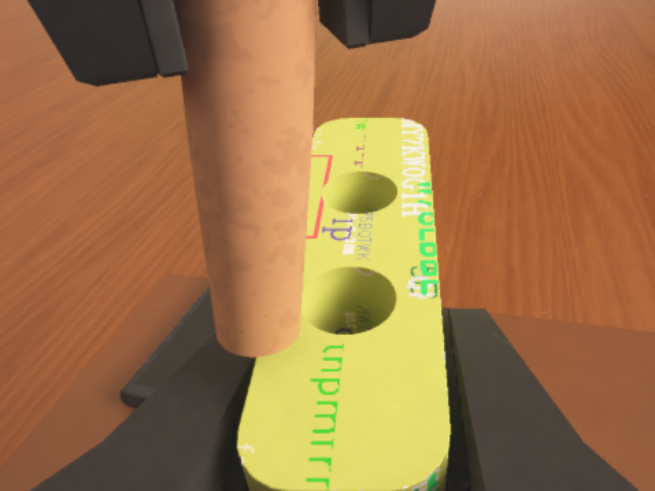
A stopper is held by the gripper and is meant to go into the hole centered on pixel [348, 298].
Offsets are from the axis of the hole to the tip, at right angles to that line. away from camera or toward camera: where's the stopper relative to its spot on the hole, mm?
toward camera, 5.7 mm
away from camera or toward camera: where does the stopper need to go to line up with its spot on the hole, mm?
away from camera, 5.7 mm
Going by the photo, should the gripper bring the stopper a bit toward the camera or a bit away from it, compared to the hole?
A bit away from the camera, 5.7 mm.
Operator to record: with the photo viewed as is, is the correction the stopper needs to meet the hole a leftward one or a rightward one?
Rightward
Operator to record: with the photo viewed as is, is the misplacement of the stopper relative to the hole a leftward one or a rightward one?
Leftward
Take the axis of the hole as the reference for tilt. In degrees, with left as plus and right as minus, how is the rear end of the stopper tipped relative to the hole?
-7°
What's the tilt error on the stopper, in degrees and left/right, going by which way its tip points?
7° left
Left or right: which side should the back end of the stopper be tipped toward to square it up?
Left
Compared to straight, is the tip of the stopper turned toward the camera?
Yes
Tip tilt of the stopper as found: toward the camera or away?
As found, the tip is tilted 8° toward the camera.
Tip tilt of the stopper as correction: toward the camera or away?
As correction, the tip should be tilted 8° away from the camera.
